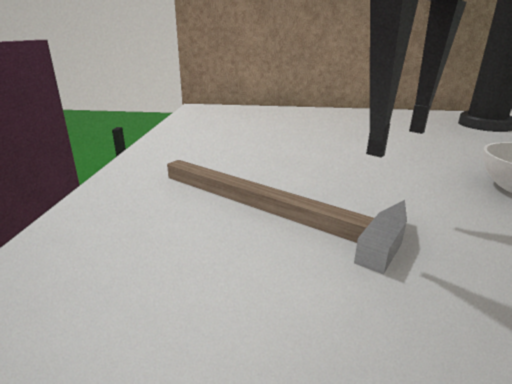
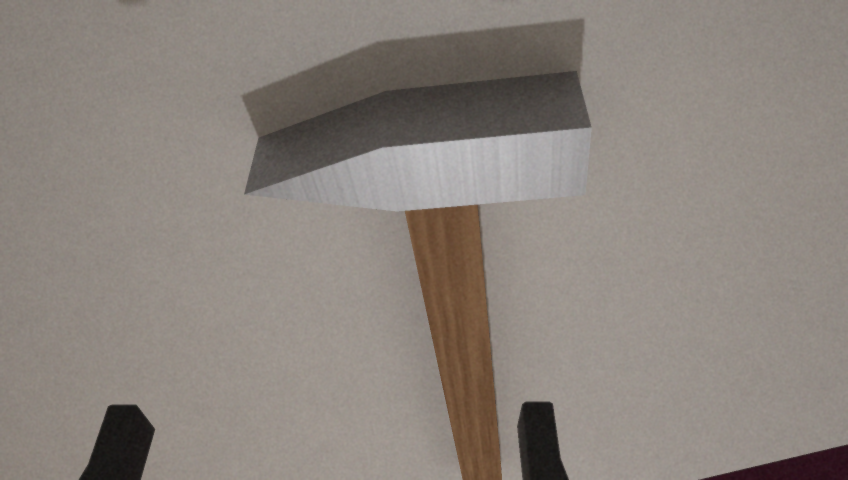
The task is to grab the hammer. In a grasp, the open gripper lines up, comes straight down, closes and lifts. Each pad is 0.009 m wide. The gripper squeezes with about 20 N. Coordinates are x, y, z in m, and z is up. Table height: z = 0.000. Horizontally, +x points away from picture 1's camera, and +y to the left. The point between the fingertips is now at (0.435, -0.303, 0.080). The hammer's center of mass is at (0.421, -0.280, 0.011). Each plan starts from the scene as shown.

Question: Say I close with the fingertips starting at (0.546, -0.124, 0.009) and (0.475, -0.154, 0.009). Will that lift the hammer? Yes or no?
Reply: No

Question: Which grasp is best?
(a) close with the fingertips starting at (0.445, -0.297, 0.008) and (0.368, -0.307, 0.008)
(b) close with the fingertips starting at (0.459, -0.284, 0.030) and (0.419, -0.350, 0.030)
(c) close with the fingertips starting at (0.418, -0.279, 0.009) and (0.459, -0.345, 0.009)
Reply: (a)

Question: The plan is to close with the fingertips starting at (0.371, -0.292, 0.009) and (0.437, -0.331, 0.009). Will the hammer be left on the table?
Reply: Yes

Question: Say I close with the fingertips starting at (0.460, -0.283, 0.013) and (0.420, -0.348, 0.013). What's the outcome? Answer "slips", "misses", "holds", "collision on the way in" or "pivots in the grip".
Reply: holds

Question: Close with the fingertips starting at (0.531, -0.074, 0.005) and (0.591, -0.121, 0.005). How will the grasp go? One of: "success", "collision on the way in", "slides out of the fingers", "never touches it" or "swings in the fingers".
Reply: swings in the fingers

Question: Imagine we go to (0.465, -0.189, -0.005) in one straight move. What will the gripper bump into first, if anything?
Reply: The table

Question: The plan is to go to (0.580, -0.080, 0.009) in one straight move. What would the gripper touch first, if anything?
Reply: Nothing
